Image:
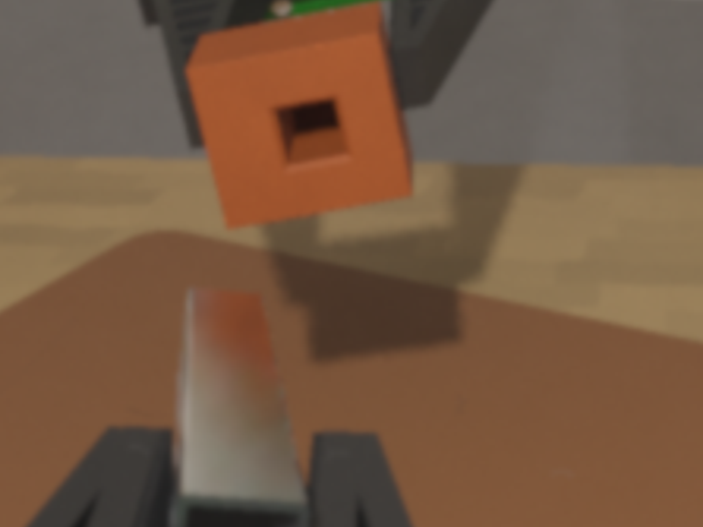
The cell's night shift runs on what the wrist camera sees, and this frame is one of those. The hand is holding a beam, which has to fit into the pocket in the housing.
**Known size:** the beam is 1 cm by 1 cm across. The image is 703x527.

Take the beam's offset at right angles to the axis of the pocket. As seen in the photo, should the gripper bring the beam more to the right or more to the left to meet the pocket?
It should bring it more to the right.
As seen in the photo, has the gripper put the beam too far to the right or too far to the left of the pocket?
It has put it too far to the left.
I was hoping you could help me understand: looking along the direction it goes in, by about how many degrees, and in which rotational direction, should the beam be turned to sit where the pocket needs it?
19° counterclockwise
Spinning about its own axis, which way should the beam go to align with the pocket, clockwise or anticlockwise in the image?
It should go anticlockwise.
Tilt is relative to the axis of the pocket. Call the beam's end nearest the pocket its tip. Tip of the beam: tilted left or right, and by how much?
Left by 4°
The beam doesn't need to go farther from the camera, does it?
No, it doesn't.
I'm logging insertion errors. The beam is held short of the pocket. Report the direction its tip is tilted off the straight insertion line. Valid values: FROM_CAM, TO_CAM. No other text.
FROM_CAM
